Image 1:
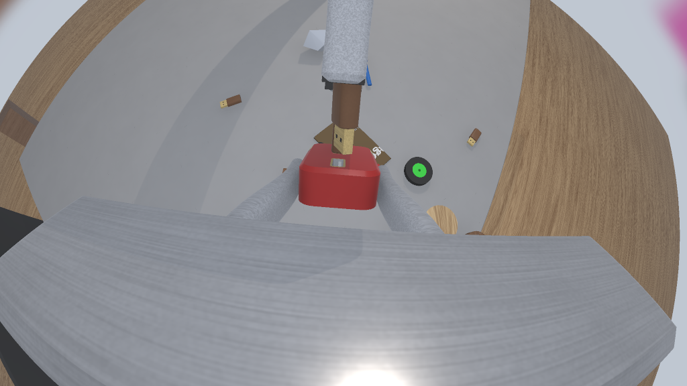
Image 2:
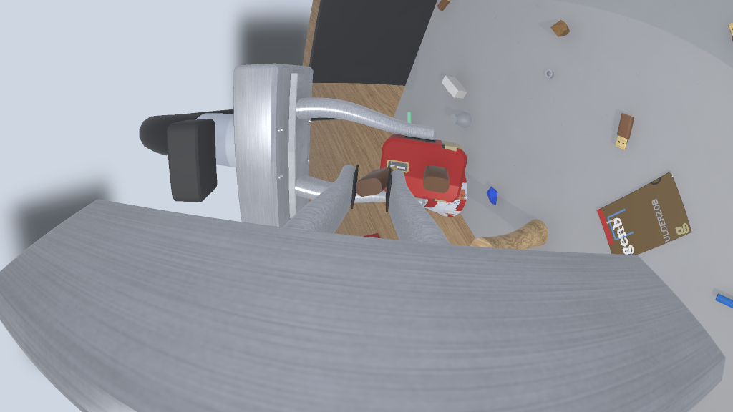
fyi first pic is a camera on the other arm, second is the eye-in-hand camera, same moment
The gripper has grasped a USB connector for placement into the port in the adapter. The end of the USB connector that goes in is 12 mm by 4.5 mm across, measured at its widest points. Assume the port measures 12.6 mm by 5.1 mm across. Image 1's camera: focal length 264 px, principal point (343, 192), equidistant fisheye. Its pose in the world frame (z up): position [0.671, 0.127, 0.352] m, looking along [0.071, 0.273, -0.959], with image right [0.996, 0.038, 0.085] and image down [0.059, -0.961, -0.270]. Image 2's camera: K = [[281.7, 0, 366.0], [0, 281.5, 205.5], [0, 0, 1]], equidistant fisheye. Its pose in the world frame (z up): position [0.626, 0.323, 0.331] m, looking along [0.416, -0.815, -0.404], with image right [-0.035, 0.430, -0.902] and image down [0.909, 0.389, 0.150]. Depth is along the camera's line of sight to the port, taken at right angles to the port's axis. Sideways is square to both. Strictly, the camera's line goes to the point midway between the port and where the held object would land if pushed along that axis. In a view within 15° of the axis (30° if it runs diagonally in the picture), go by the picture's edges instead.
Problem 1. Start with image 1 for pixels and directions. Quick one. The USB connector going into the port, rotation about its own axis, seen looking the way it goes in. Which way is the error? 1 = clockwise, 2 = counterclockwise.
2

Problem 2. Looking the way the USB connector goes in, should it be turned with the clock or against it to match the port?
With it

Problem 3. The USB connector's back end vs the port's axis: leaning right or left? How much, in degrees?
Left, 1°

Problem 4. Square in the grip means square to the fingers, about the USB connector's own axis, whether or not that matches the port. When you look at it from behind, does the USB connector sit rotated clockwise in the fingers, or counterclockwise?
counterclockwise

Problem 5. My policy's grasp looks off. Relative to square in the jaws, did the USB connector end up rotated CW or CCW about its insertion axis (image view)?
CCW

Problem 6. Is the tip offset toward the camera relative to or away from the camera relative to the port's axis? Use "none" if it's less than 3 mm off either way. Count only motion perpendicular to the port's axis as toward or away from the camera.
Toward

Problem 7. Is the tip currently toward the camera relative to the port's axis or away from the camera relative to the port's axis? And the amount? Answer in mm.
Toward, 5 mm

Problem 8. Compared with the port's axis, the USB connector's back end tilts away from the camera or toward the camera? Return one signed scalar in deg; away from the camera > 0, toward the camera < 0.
-9
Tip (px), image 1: (342, 149)
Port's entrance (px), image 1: (338, 162)
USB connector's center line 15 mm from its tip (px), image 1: (344, 117)
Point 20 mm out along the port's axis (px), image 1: (341, 120)
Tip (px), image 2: (388, 170)
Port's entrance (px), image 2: (397, 166)
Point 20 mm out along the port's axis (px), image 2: (393, 175)
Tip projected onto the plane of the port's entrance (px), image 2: (390, 167)
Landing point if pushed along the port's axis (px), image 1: (341, 165)
